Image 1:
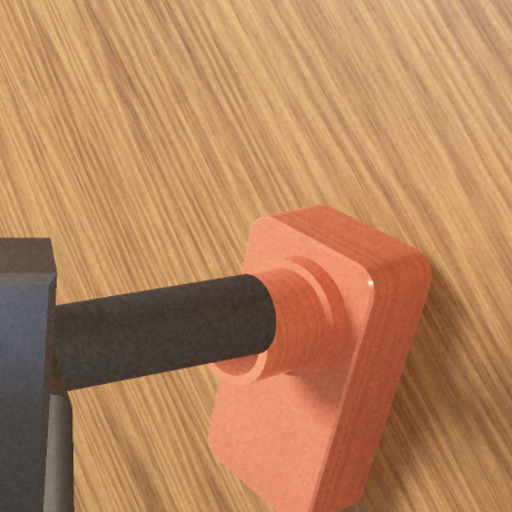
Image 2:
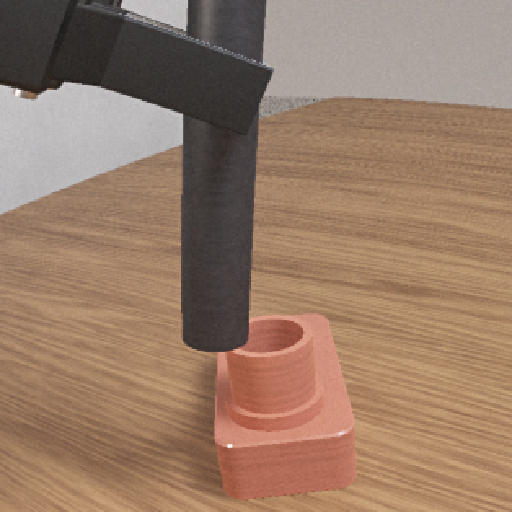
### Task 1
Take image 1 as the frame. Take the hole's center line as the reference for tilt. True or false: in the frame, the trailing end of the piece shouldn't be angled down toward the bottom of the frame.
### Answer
False
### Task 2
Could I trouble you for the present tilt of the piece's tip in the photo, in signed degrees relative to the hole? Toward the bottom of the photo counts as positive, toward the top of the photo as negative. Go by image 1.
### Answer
+4°
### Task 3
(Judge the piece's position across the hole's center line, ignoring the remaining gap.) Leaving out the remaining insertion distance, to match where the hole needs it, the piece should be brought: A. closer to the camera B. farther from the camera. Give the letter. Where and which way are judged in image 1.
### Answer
B
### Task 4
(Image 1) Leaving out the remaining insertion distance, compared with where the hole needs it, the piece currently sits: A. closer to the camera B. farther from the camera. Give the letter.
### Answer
A
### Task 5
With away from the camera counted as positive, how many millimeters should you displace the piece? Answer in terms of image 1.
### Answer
18.6 mm
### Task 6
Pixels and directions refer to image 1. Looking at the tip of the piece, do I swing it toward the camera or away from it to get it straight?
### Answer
Away
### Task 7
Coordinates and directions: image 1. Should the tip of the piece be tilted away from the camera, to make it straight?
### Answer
Yes
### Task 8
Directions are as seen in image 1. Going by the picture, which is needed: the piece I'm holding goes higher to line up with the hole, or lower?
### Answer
lower
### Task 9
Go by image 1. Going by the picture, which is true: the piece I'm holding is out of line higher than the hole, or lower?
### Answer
higher
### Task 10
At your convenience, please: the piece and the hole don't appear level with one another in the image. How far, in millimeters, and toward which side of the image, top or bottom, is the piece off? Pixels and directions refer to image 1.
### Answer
Toward the top, 2.8 mm
